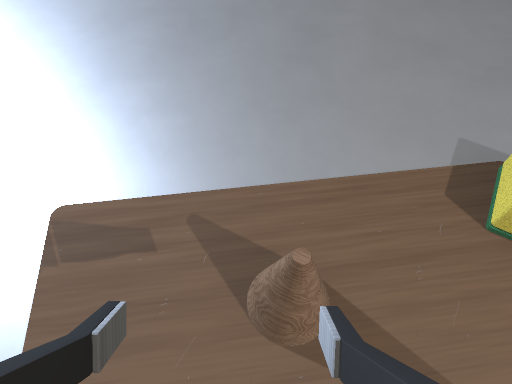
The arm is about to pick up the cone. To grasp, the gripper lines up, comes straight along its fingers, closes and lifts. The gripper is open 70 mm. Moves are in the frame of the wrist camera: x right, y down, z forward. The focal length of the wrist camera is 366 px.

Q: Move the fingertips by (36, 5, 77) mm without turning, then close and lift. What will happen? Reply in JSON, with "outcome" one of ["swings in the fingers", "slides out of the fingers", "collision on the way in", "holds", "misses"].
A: {"outcome": "holds"}

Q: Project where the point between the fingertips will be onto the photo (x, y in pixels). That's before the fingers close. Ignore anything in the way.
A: (297, 281)

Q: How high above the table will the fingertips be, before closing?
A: 38 mm
